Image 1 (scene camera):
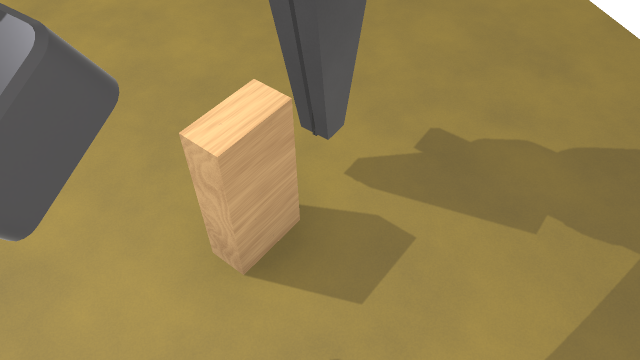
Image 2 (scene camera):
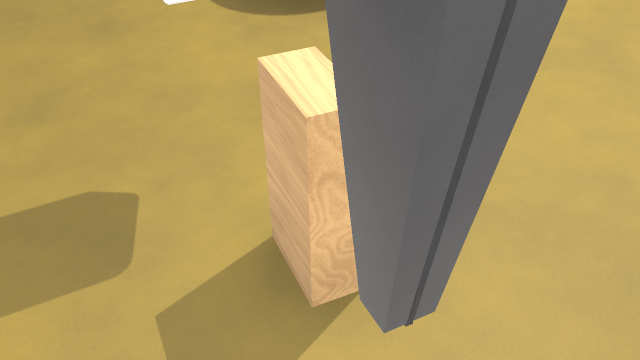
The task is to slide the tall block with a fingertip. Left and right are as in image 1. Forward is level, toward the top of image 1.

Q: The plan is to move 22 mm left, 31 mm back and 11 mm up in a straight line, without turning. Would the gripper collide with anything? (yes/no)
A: yes
